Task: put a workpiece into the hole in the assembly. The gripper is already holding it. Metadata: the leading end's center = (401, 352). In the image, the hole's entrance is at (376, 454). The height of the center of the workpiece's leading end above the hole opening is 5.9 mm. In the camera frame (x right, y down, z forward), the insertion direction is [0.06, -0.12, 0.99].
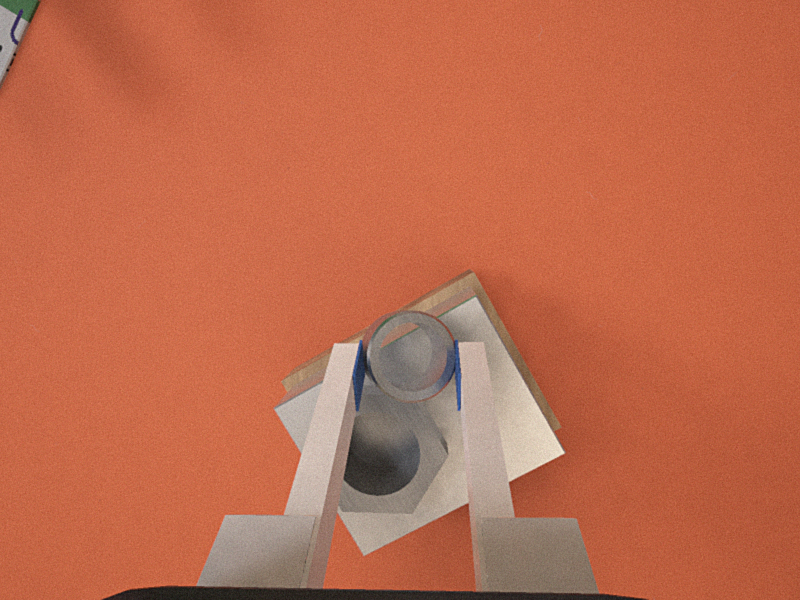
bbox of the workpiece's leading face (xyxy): [360, 311, 441, 393]
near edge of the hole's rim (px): (386, 413)
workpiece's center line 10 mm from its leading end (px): (408, 354)
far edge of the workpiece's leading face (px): (393, 393)
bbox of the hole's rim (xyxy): [333, 412, 419, 495]
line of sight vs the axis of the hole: 24 deg
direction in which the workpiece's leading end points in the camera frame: [-0.19, 0.02, 0.98]
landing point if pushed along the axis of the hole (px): (402, 348)
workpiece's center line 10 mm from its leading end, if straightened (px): (399, 359)
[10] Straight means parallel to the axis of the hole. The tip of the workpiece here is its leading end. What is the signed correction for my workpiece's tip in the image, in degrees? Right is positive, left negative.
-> 12°
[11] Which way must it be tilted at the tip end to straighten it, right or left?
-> right
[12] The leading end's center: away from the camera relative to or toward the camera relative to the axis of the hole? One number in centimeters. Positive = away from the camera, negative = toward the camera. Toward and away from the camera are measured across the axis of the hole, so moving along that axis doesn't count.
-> -3.75
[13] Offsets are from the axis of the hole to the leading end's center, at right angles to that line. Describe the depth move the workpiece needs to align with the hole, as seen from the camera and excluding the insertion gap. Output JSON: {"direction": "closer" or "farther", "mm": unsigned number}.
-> {"direction": "farther", "mm": 37.5}
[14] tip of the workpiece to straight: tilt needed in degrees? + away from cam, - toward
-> -11°
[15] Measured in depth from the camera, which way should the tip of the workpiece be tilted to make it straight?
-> Toward the camera
